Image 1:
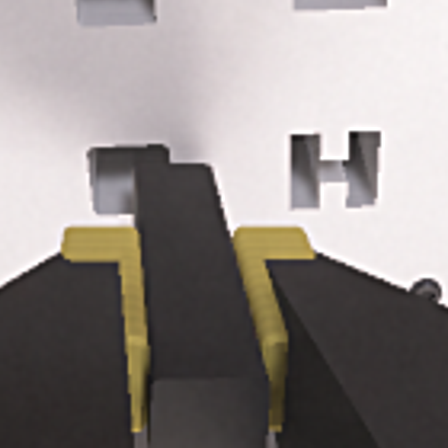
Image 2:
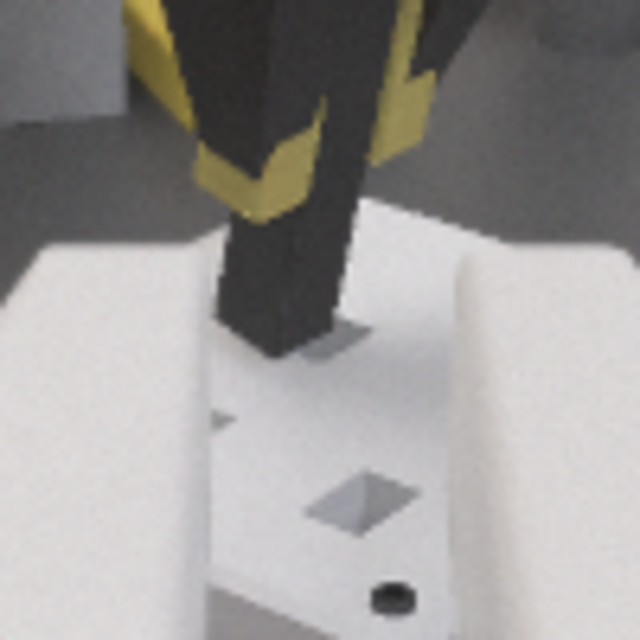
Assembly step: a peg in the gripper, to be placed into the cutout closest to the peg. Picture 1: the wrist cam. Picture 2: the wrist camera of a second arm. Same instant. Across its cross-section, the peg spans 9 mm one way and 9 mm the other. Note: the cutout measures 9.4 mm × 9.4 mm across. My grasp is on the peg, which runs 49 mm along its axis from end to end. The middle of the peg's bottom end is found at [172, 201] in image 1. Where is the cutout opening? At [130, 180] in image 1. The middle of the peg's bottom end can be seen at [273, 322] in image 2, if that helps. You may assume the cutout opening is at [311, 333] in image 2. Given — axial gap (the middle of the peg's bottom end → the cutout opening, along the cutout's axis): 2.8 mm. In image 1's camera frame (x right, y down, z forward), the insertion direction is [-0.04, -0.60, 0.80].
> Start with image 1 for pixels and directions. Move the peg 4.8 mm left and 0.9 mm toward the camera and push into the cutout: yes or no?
No. Tilt the peg's back end 2° left and 13° away from the camera, pivoting on its leading end. Roll it 5° counterclockwise, as seen from its back end. Then make that move, and push it straight in.
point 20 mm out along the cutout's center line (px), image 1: [127, 287]
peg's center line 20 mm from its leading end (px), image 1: [184, 273]
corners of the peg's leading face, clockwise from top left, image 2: [208, 315], [271, 282], [337, 328], [275, 362]
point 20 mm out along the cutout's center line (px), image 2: [314, 149]
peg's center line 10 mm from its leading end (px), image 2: [288, 241]
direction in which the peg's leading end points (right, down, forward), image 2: [-0.13, 0.75, 0.64]
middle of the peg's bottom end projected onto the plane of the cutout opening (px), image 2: [272, 347]
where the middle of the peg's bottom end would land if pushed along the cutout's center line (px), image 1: [172, 188]
